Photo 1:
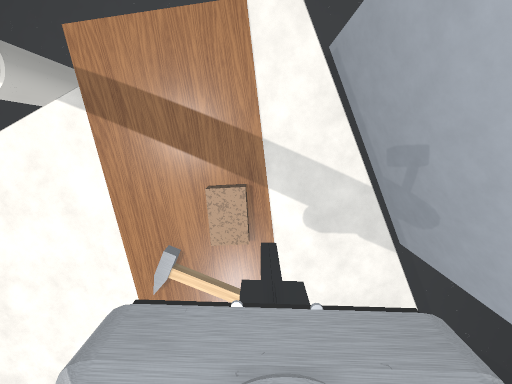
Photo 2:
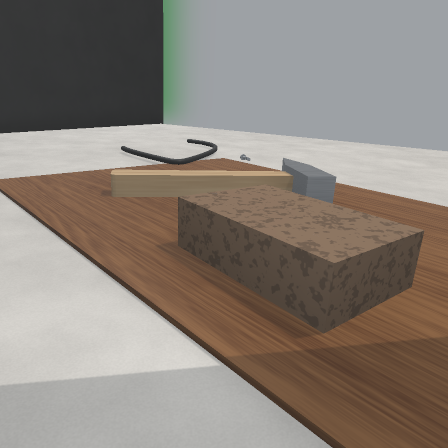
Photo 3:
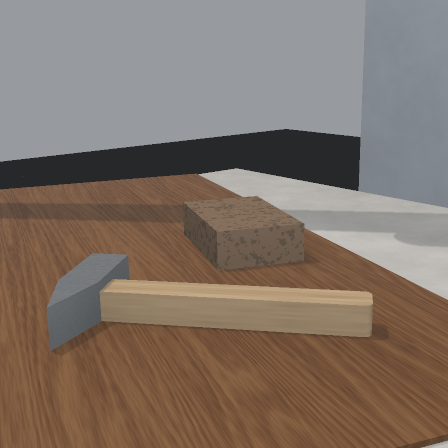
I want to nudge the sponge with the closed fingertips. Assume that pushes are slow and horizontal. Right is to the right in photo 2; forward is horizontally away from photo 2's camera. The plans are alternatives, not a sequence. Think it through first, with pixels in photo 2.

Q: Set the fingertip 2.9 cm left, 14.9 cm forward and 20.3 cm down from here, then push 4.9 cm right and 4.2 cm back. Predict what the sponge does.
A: Center of mass: (287, 238)
Path: (195, 191) to (274, 212)
Looking along the push, its line passes 2.7 cm left of the center of mass.
Pushing on the left turns it clockwise.
Answer: It slides, and turns clockwise by about 10° (seen from above).

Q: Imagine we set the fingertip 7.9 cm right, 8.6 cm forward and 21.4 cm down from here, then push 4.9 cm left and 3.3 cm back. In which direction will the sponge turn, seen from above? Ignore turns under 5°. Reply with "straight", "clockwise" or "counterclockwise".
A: Center of mass: (287, 238)
Path: (385, 247) to (310, 269)
Looking along the push, its line passes 1.8 cm left of the center of mass.
Pushing on the left turns it clockwise.
Answer: clockwise

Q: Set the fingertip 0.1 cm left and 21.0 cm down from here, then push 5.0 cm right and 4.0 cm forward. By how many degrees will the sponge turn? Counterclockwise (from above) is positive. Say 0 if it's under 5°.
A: Center of mass: (287, 238)
Path: (248, 322) to (360, 274)
Looking along the push, its line passes 4.0 cm right of the center of mass.
Pushing on the right turns it counterclockwise.
Answer: 30

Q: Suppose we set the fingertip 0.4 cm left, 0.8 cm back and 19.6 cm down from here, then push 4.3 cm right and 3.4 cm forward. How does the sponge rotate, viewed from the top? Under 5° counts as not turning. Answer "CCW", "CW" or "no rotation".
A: Center of mass: (287, 238)
Path: (244, 298) to (353, 257)
Looking along the push, its line passes 4.5 cm right of the center of mass.
Pushing on the right turns it counterclockwise.
Answer: CCW

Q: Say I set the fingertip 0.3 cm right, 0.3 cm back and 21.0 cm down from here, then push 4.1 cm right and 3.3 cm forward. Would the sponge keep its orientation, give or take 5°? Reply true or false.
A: Center of mass: (287, 238)
Path: (262, 328) to (357, 285)
Looking along the push, its line passes 4.5 cm right of the center of mass.
Pushing on the right turns it counterclockwise.
Answer: false

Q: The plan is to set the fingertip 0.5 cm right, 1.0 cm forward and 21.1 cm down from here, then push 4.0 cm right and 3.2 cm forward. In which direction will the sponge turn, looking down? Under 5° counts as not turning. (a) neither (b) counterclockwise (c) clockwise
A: Center of mass: (287, 238)
Path: (265, 311) to (350, 276)
Looking along the push, its line passes 3.6 cm right of the center of mass.
Pushing on the right turns it counterclockwise.
Answer: b
